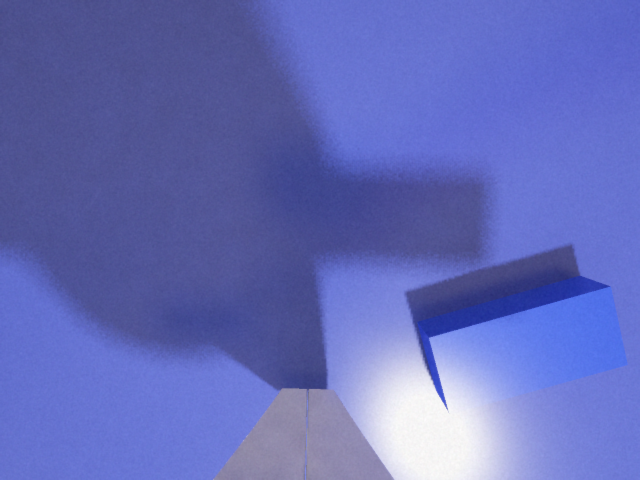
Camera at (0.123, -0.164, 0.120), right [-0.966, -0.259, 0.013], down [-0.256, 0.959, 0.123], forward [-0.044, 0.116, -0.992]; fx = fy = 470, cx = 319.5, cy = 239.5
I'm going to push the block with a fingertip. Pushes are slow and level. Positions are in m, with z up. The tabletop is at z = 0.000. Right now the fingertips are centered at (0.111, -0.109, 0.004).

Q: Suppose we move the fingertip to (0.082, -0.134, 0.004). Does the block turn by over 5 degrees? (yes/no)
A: yes
